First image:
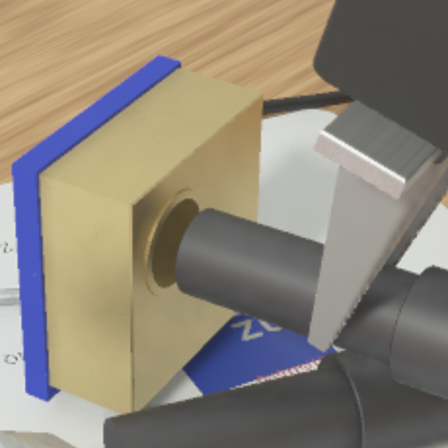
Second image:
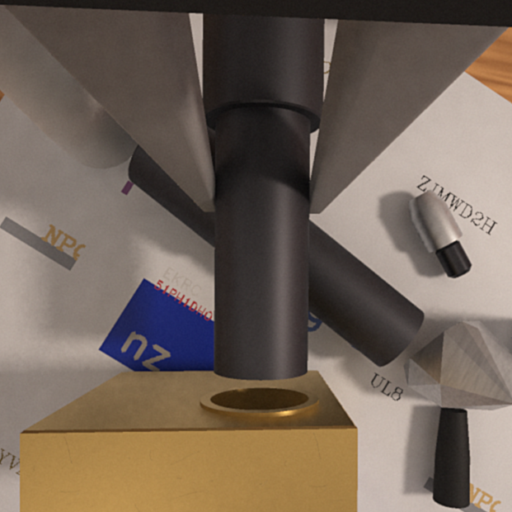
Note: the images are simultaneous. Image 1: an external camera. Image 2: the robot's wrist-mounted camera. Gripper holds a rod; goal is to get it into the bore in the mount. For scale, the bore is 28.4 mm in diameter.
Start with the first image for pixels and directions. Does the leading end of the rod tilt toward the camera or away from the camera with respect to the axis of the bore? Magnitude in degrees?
Away, 1°

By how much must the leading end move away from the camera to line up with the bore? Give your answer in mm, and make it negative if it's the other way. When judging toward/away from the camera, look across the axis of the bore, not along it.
0.4
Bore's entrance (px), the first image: [176, 243]
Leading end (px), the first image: [198, 251]
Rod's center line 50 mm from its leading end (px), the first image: [348, 301]
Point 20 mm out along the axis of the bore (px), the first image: [234, 263]
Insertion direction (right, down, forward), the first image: [-0.86, -0.31, 0.40]
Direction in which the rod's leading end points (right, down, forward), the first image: [-0.86, -0.29, 0.42]
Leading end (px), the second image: [260, 370]
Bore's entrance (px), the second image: [259, 397]
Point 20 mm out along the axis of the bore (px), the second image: [260, 328]
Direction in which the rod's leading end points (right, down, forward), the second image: [-0.01, 1.00, 0.02]
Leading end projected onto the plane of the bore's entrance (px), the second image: [260, 397]
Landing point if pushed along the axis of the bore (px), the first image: [176, 243]

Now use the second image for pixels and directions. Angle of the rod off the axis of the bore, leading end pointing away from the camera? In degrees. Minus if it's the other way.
1
